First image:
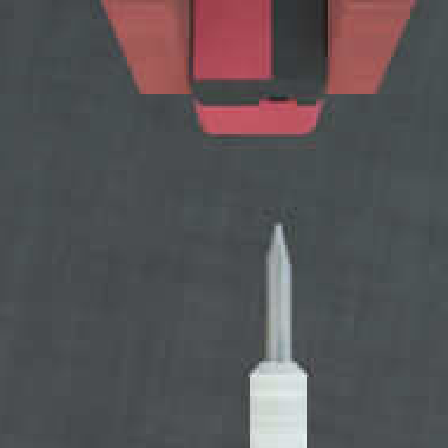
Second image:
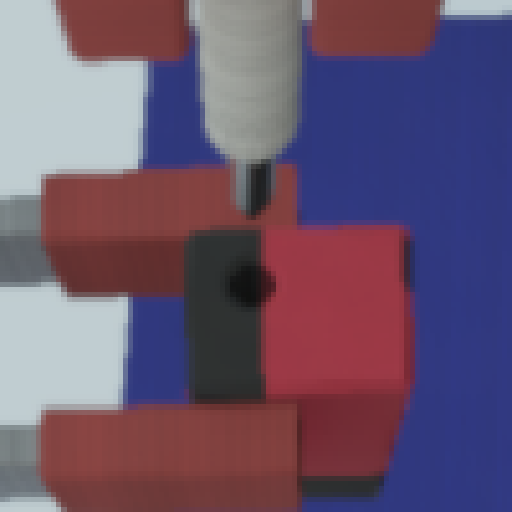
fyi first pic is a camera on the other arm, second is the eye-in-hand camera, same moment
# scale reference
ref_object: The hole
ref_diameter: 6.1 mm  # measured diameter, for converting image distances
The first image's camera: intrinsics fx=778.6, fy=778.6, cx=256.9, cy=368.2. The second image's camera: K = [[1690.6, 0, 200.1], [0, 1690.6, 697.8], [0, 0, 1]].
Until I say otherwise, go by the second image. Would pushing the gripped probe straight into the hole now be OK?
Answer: Yes. It's lined up and straight, so guide it straight in.
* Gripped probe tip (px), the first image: (278, 224)
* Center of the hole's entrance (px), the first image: (278, 104)
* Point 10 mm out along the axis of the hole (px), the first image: (278, 161)
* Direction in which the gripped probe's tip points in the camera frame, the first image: [0.00, -1.00, -0.03]
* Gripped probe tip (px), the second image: (253, 218)
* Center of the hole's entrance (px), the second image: (253, 282)
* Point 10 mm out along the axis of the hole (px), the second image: (252, 253)
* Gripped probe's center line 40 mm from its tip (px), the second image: (250, 50)
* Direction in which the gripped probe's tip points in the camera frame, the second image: [0.04, 0.12, 0.99]
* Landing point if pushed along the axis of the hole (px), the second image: (253, 282)
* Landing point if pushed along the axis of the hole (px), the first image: (278, 104)
